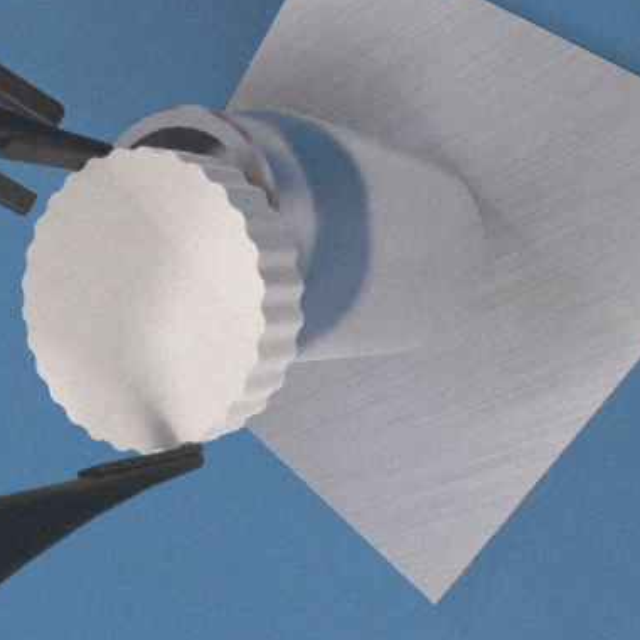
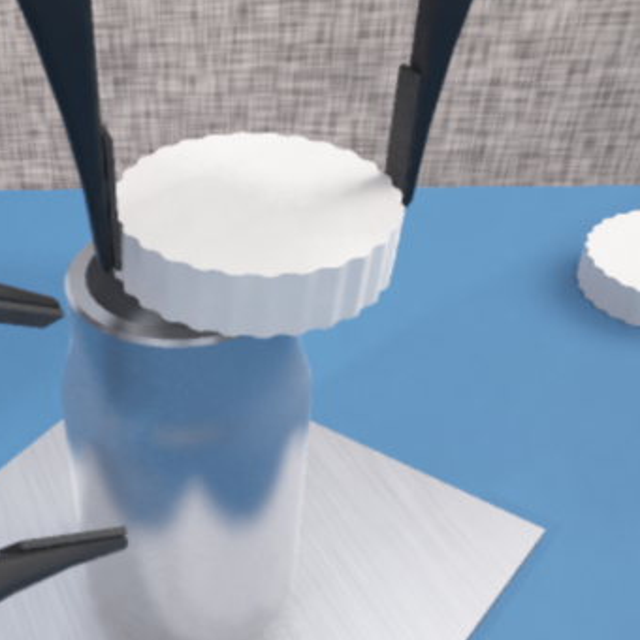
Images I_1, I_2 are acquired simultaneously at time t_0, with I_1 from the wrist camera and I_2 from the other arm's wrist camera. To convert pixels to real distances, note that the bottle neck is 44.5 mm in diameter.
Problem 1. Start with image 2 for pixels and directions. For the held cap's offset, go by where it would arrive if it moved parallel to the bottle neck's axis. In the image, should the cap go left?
Yes
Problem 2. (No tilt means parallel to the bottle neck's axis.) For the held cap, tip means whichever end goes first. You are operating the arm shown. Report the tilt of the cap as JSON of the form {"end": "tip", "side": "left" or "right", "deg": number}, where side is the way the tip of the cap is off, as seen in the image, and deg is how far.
{"end": "tip", "side": "left", "deg": 3}
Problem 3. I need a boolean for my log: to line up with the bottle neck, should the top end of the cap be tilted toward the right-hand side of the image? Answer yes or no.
no
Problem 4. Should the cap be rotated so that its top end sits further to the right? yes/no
no
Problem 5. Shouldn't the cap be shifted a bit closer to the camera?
Yes
